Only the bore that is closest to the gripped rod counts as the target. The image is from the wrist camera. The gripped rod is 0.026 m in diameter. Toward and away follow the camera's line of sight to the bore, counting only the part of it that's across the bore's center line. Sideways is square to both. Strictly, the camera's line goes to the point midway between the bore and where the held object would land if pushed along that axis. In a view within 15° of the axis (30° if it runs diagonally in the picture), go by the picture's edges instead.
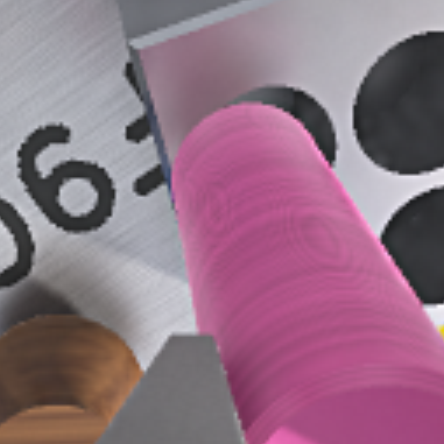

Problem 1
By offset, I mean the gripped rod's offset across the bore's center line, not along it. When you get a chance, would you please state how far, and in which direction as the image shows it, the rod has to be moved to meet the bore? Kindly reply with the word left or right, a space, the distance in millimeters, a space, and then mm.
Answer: right 5.6 mm

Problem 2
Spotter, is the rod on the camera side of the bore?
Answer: Yes

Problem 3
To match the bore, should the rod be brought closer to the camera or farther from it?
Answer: Farther
